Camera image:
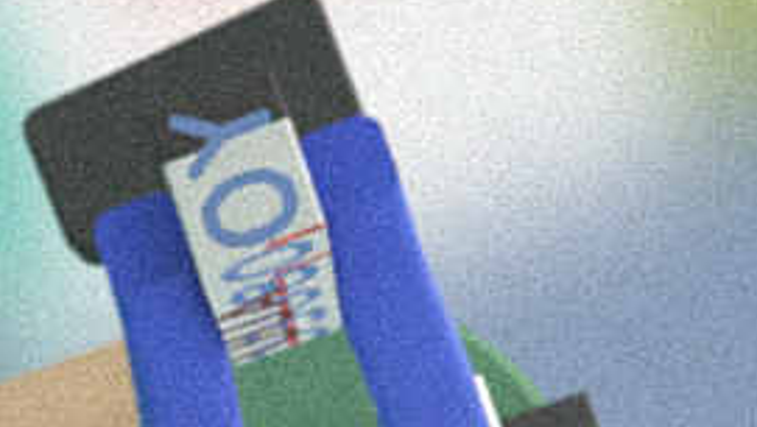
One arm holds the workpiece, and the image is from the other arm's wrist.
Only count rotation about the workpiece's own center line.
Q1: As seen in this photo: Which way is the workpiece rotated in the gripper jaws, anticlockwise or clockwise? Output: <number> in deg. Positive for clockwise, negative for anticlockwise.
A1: 0
